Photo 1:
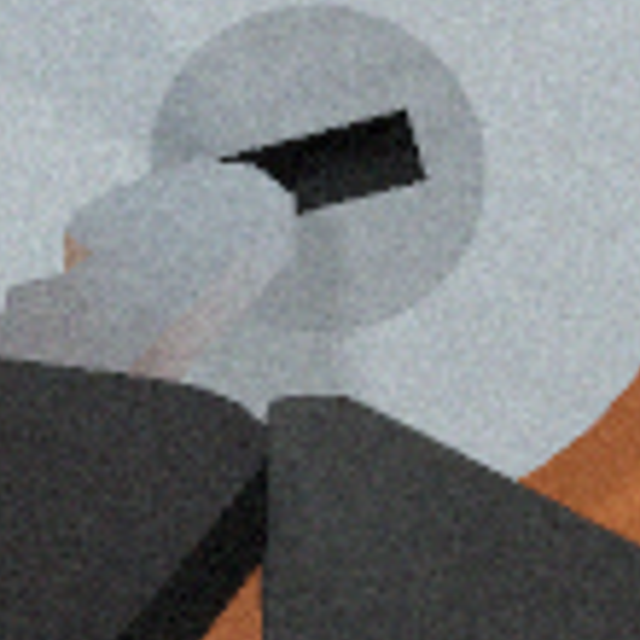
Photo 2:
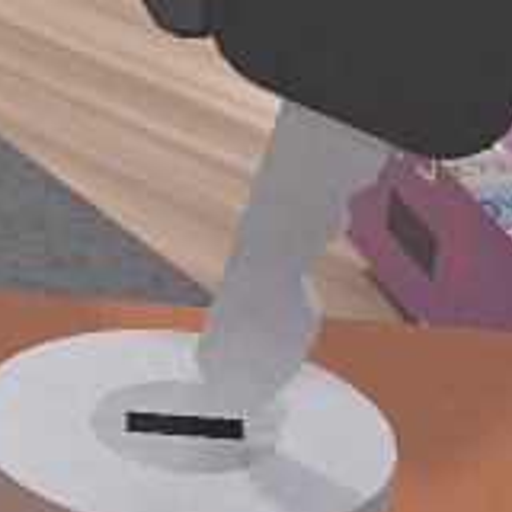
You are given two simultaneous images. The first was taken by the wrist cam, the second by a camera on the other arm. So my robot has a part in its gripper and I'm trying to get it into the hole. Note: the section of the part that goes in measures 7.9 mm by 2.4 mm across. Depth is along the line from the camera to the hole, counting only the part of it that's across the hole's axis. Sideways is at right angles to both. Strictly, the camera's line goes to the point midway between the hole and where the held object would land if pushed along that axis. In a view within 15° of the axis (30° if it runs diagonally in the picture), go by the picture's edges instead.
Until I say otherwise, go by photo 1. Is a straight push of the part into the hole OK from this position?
Not yet. Tilt the part's back end 9 deg to the right and 9 deg nearer to the camera, pivoting on its tip. Twist it 18 deg anticlockwise, as seen from its back end. Move the part 3.0 mm to the right and 1.8 mm nearer to the camera. Then push it straight in.
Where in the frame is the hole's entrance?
[316, 171]
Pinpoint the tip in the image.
[225, 190]
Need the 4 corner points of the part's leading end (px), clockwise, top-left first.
[197, 159], [253, 165], [253, 222], [198, 215]
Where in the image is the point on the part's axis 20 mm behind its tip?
[34, 375]
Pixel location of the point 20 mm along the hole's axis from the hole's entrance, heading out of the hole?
[251, 318]
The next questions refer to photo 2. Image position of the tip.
[235, 409]
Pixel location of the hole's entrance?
[185, 426]
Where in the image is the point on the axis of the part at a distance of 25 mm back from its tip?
[355, 78]
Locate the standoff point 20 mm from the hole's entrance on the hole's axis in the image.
[213, 159]
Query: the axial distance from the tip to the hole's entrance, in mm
1.9 mm
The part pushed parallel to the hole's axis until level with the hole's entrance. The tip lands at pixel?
[232, 433]
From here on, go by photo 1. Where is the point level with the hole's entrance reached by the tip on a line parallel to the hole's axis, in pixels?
[232, 178]
